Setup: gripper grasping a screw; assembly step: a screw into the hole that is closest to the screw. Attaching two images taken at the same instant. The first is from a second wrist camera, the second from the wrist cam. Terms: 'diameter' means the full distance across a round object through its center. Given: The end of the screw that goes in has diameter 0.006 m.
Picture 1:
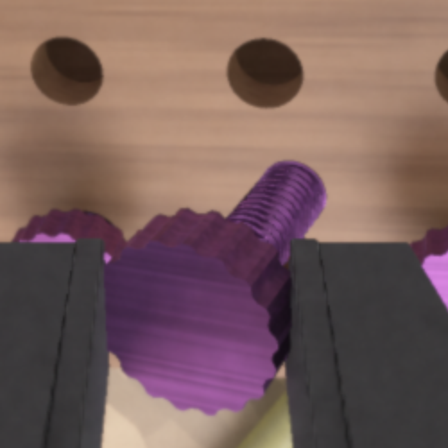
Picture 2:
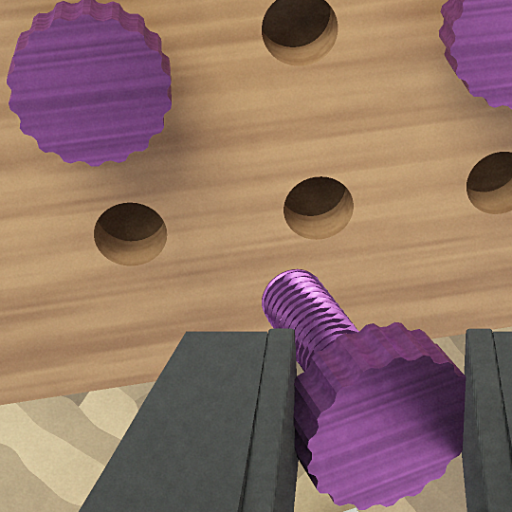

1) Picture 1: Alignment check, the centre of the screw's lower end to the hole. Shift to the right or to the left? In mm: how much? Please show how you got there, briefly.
Leading end at (295, 190), hole at (264, 73)
Gap along the axis ≈ 19.7 mm
Pushed straight in, it lands at (316, 90)
Its miss has a component of 54.1 px to the right
Scale that way ≈ 10.26 px/mm
Offset = 54.1 / 10.26 = 5.3 mm
Final answer: 5.3 mm left
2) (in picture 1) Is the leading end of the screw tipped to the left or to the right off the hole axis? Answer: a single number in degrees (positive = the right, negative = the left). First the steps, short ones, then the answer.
Leading end at (295, 190)
20 mm back along its center line: (195, 314)
If it were straight, that would be at (265, 329)
The difference has a component of 70.9 px to the left
At about 14.03 px/mm, that's 70.9 / 14.03 = 5.1 mm
Its tail end leans asin(5.1 / 20) = 15° that way, so its leading end points to the right
Final answer: 15
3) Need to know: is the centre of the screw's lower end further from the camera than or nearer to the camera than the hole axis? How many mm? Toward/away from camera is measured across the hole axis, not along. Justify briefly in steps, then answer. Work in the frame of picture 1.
Picture 1: leading end at (295, 190), hole at (264, 73)
Picture 2: leading end at (290, 295), hole at (318, 208)
Let g be the gap along the axis, d the offset away from picture 1's camera, and s the offset to the right in picture 1
s ≈ 5.3 mm
In picture 1 it looks 8.6 mm out along the axis: 0.43 g + 0.9 d - 0.04 s = 8.6
In picture 2 it looks 7.0 mm out along the axis: 0.47 g - 0.81 d - 0.35 s = 7.0
Solving: g = 19.6 mm, d = 0.4 mm
Final answer: 0.4 mm further
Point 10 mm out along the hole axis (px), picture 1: (251, 119)
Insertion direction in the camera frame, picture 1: [0.17, -0.49, 0.86]
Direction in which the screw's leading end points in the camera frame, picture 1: [0.42, -0.44, 0.80]
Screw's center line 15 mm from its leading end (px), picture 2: (355, 384)
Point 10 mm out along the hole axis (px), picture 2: (331, 253)
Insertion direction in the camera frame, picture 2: [-0.17, -0.50, 0.85]
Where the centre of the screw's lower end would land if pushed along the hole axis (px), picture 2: (270, 200)
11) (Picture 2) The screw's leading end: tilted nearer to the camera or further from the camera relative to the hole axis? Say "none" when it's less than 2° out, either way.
Nearer
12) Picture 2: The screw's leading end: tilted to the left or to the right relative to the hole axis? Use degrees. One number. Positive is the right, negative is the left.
-14
